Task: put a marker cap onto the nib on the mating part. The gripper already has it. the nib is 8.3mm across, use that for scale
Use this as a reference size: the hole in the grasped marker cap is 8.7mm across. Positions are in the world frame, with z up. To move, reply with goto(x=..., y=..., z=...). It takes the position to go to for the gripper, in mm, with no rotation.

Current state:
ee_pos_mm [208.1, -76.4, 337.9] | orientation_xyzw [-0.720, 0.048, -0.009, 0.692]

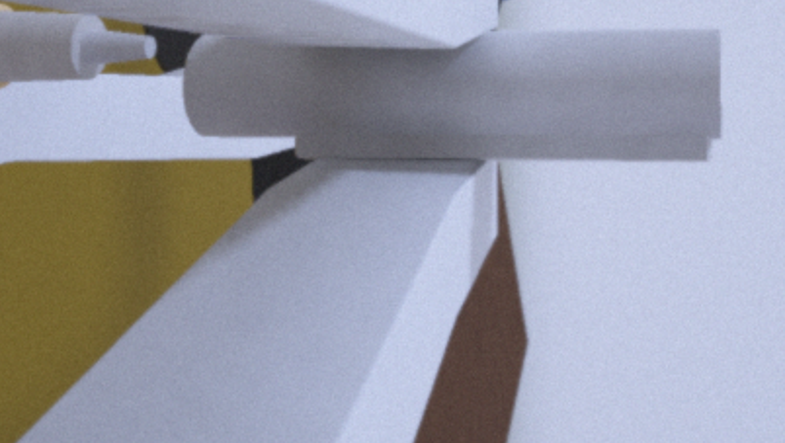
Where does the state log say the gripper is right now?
[208.1, -76.4, 337.9]
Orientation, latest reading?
[-0.720, 0.048, -0.009, 0.692]
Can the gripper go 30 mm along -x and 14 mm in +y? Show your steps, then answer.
Now at [208.1, -76.4, 337.9]
Move by [-30.0, 14.0, 0.0]
x: 208.1 - 30.0 = 178.1
y: -76.4 + 14.0 = -62.4
z: 337.9 + 0.0 = 337.9
So: goto(x=178.1, y=-62.4, z=337.9)
